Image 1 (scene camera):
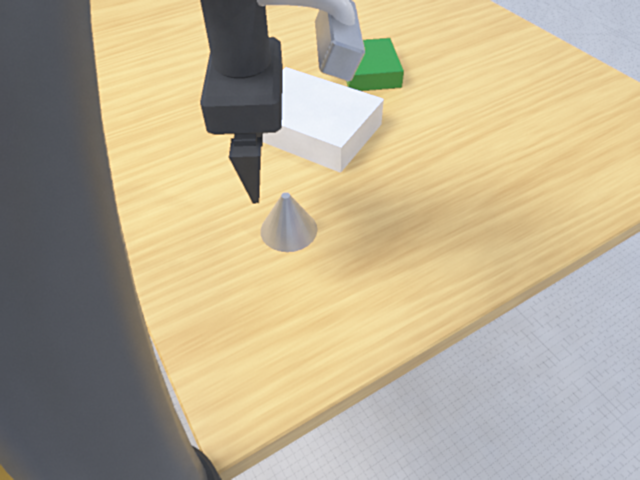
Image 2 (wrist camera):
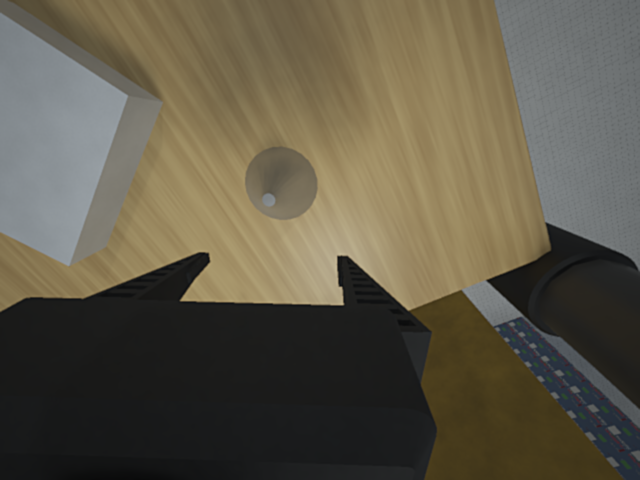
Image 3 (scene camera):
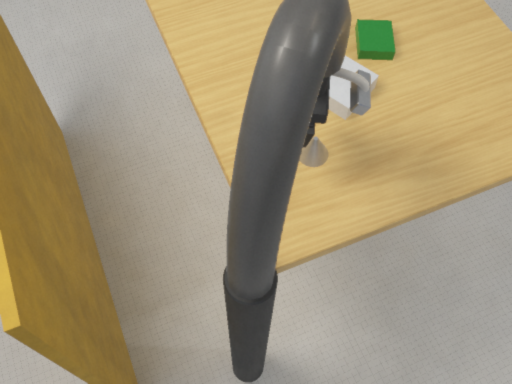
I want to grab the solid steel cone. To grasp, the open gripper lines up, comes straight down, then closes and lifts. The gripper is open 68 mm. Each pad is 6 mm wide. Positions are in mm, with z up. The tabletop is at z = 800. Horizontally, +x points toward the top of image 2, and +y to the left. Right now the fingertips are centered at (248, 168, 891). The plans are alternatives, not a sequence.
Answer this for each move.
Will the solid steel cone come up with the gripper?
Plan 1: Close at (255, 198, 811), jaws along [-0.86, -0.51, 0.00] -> No
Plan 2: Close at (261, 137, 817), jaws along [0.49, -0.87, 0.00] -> No
